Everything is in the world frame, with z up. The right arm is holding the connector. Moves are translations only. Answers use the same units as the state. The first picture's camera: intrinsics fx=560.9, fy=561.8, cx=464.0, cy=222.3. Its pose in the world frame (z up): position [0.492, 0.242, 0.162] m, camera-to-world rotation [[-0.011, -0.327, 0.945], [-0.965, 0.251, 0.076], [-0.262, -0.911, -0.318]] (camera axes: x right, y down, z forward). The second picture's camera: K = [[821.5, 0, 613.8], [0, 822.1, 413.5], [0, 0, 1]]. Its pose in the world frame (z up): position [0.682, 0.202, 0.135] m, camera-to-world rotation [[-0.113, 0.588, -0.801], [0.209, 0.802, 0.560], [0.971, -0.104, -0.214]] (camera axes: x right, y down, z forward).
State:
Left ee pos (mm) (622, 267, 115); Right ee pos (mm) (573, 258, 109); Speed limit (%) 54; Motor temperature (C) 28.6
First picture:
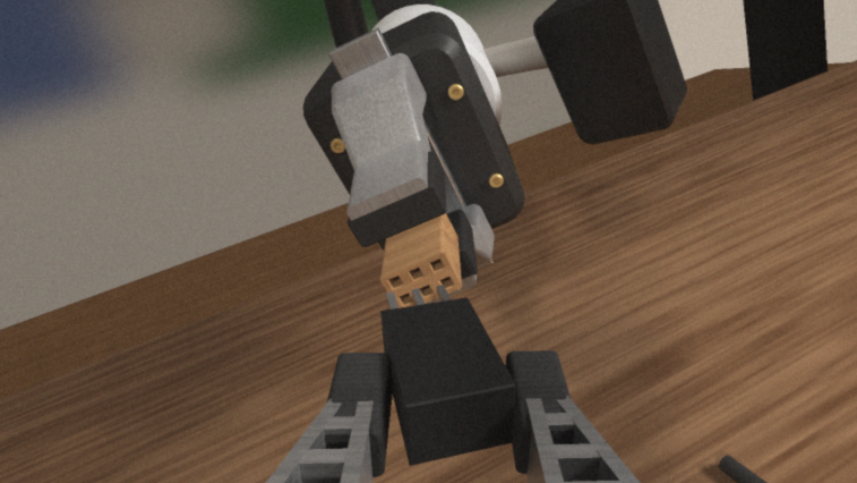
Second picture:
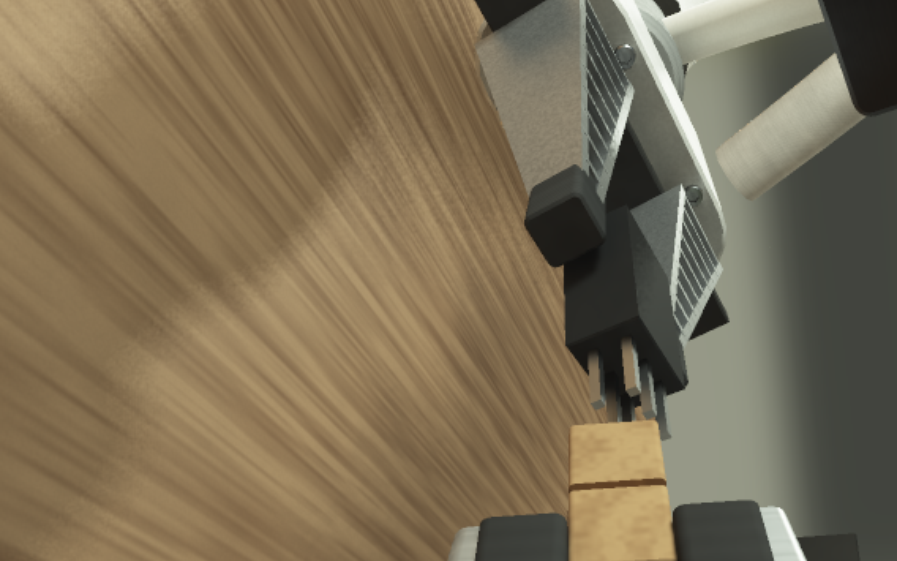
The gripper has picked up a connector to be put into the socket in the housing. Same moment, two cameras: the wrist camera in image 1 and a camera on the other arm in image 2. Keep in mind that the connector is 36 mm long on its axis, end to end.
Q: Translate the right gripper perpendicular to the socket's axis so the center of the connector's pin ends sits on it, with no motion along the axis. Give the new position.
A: (573, 258, 106)
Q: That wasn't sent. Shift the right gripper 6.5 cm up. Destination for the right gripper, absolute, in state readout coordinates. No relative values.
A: (573, 258, 174)
